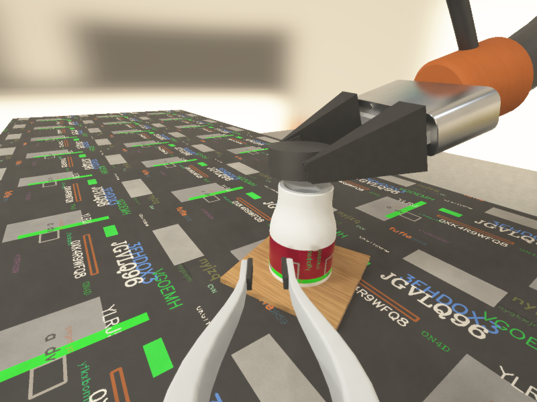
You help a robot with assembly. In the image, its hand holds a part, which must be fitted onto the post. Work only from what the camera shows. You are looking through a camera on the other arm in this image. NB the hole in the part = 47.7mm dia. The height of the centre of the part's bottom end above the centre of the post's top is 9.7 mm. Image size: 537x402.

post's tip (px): (305, 184)
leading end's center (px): (298, 172)
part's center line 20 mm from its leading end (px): (299, 148)
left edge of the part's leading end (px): (268, 171)
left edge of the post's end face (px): (279, 182)
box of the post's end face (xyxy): [279, 175, 332, 194]
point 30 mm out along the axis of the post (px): (308, 149)
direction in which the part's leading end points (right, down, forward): [0.00, 0.93, 0.36]
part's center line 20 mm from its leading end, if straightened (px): (300, 149)
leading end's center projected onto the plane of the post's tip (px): (298, 183)

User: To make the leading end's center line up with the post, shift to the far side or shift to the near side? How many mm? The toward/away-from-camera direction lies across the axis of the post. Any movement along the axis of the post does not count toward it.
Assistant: Hard to tell from this view: probably between 5 mm to the near side and 6 mm to the far side. I'd look again from closer, or from another side.

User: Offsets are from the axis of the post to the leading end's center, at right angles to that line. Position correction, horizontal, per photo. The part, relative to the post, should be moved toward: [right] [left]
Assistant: Right

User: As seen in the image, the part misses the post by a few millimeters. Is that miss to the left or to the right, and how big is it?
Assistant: To the left, 7 mm

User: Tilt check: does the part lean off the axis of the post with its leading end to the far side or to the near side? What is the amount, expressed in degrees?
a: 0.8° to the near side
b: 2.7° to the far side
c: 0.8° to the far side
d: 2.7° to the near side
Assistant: d

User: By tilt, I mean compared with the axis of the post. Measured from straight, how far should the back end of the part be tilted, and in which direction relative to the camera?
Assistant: 2.7°, toward the camera
